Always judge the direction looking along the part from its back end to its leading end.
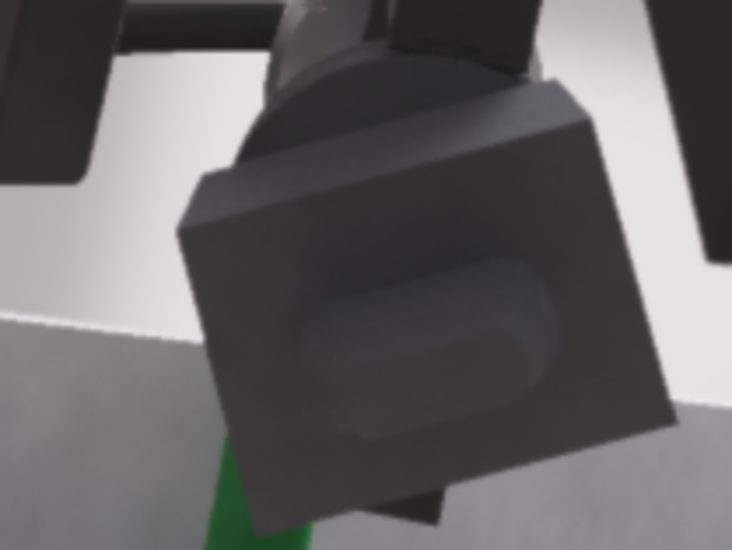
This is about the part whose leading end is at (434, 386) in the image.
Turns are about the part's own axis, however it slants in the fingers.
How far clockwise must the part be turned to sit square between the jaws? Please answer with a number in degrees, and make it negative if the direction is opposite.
-26
